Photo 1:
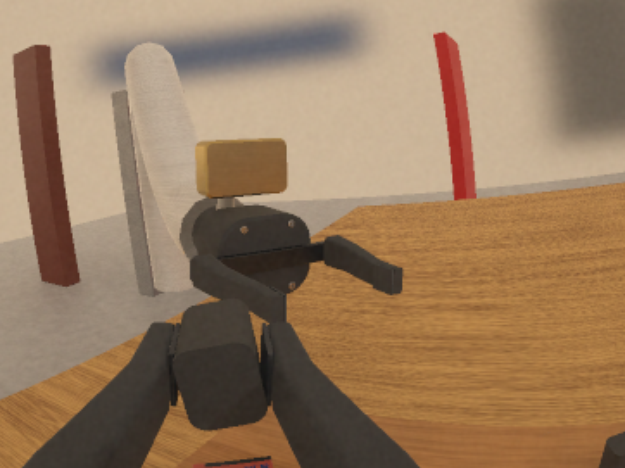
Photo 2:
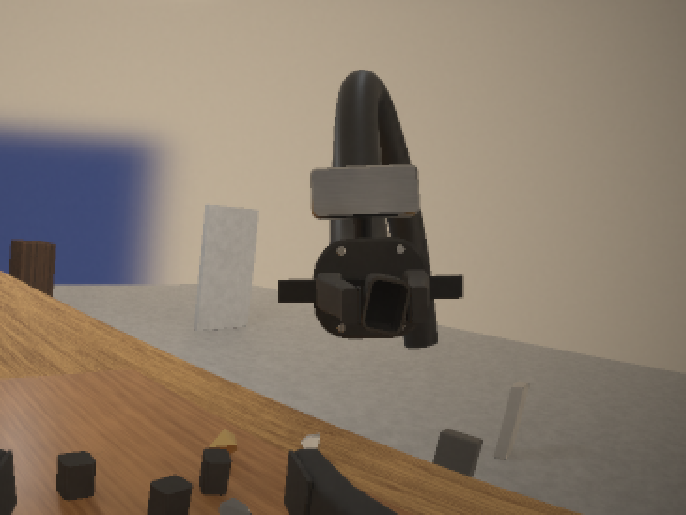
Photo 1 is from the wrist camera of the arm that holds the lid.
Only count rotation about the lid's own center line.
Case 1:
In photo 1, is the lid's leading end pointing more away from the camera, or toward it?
away

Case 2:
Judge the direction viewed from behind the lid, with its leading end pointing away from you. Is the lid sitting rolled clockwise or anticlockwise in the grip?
anticlockwise
